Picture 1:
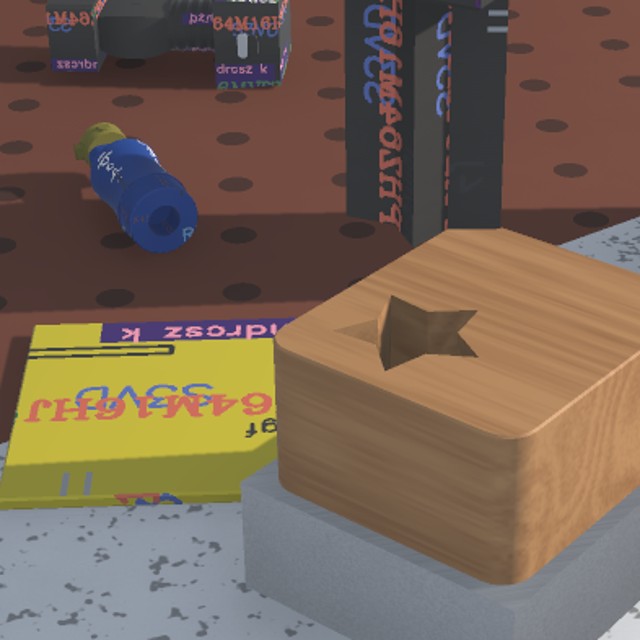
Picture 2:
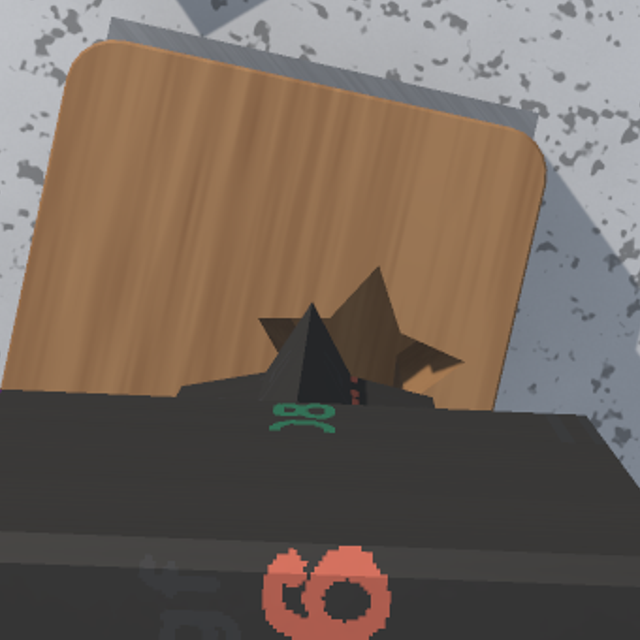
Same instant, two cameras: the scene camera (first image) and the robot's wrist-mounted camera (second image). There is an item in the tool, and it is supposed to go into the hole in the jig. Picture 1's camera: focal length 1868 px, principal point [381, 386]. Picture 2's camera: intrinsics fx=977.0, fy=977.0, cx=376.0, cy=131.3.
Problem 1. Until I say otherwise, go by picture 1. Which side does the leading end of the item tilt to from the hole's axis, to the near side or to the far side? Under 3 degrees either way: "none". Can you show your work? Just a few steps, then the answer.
Leading end at [427, 211]
30 mm back along its center line: [429, 68]
If it were straight, that would be at [428, 69]
The difference has a component of 0.3 px to the far side
At about 1.97 px/mm, that's 0.3 / 1.97 = 0.2 mm
Its tail end leans asin(0.2 / 30) = 0° that way
=> none

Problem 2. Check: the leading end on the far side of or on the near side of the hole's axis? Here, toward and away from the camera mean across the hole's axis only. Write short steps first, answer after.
Picture 1: leading end at [427, 211], hole at [413, 332]
Picture 2: leading end at [305, 431], hole at [354, 373]
Let g be the gap along the axis, d the offset away from picture 1's camera, and s the offset to the right in picture 1
s ≈ 2.6 mm
In picture 1 it looks 23.9 mm out along the axis: 0.87 g + 0.49 d = 23.9
In picture 2 it looks -6.4 mm across the axis (right is positive): -0.93 d - 0.37 s = -6.4
Solving: g = 24.2 mm, d = 5.8 mm
=> far side

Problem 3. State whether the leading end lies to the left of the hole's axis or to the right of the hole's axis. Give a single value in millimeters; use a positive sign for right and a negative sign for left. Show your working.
Leading end at [427, 211], hole at [413, 332]
Gap along the axis ≈ 24.2 mm
Pushed straight in, it lands at [426, 318]
Its miss has a component of 13.0 px right
Scale that way ≈ 4.89 px/mm
Offset = 13.0 / 4.89 = 2.7 mm
=> +2.7

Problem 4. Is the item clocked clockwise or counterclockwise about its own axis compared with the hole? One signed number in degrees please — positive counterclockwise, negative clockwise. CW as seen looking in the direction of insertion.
+10
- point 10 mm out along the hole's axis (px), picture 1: [413, 288]
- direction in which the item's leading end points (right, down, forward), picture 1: [0.00, 0.86, 0.52]
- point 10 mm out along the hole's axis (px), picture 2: [355, 394]
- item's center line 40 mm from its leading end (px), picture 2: [285, 602]
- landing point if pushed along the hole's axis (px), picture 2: [311, 373]
